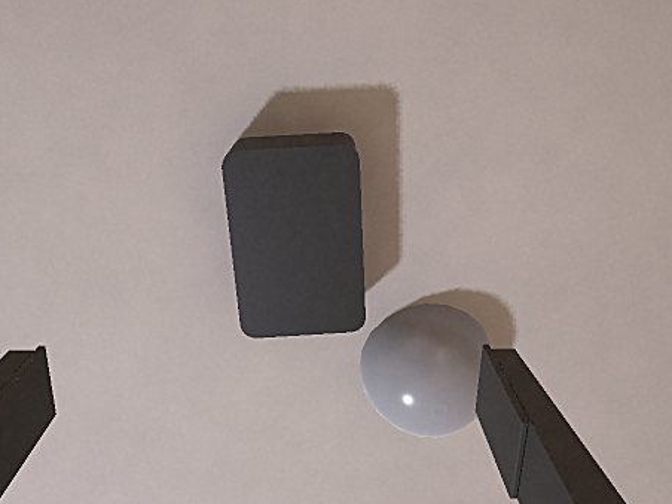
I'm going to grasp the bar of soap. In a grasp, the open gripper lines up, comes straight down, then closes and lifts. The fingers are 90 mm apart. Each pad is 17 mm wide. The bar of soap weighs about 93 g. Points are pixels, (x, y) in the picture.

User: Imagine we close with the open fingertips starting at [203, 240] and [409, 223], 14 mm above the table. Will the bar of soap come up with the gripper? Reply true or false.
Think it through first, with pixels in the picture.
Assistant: Way in: clear.
The fingers overlap it by 11 mm from their tips.
Width at the pads: 54 mm
Once gripped, the pads press on it head-on.
Weight: about 93 g
Center of mass: [298, 235], 2 mm horizontally from the middle of where it's gripped
The pads can hold that.
Answer: true
